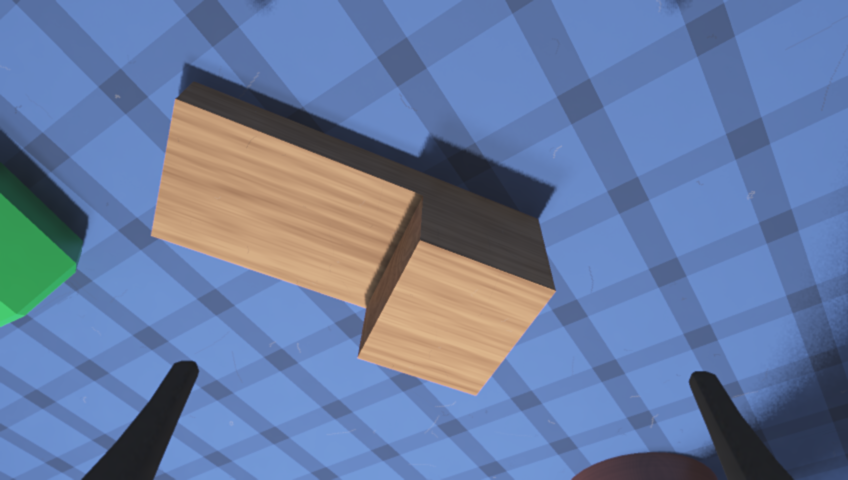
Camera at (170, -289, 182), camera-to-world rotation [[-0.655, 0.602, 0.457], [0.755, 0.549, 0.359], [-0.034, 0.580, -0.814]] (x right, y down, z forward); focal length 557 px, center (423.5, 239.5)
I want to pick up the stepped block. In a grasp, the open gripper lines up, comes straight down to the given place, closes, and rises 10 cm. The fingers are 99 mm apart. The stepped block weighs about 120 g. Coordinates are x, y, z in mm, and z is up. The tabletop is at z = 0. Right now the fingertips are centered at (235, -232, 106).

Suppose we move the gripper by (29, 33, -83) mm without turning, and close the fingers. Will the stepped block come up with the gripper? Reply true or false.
true

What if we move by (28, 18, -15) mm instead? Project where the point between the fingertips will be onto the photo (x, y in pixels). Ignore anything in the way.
(422, 414)

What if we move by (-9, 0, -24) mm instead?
(468, 272)
